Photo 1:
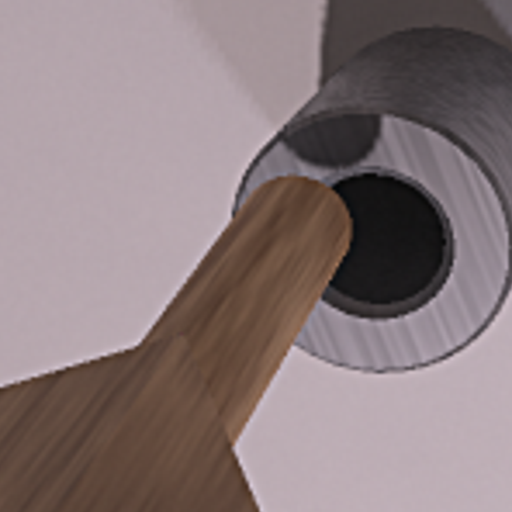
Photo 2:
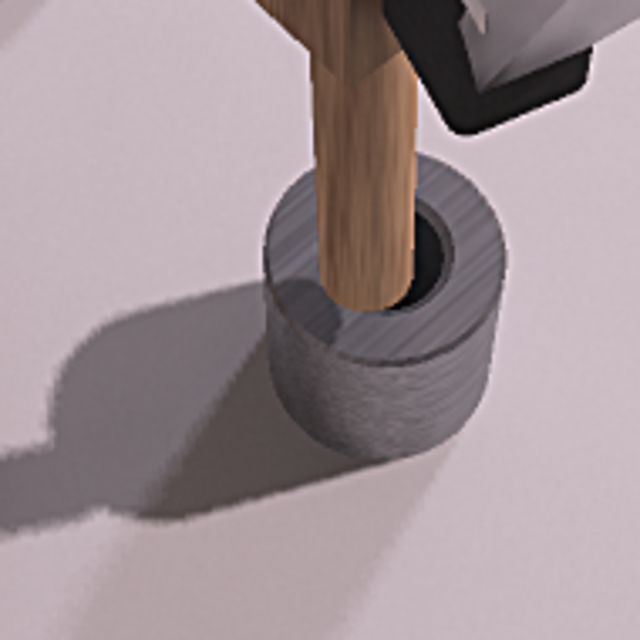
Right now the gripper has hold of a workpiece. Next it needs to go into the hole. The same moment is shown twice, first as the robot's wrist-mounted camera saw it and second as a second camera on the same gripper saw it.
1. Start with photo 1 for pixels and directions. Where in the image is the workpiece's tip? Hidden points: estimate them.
[295, 227]
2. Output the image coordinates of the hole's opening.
[372, 243]
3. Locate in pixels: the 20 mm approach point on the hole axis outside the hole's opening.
[272, 382]
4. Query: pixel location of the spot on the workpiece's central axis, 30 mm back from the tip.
[139, 465]
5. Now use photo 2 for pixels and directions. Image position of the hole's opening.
[384, 251]
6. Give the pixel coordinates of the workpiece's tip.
[366, 270]
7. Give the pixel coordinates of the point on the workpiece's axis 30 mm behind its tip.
[363, 12]
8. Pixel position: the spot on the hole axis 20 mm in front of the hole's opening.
[391, 110]
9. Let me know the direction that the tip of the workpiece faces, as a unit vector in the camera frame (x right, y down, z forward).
[0.05, 0.57, 0.82]
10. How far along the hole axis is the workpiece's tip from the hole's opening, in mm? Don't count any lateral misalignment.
5.1 mm
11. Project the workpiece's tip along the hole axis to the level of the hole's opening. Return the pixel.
[364, 302]
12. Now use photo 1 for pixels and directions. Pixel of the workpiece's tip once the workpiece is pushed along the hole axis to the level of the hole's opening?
[320, 197]
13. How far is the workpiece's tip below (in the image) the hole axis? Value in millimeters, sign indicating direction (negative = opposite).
-2.9
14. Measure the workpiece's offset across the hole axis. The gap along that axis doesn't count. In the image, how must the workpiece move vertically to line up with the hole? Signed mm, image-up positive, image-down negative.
-2.9 mm
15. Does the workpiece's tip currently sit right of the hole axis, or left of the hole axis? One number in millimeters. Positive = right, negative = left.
-2.8
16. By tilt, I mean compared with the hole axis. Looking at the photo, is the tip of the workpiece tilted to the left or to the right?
To the left.
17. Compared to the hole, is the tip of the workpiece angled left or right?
Left.
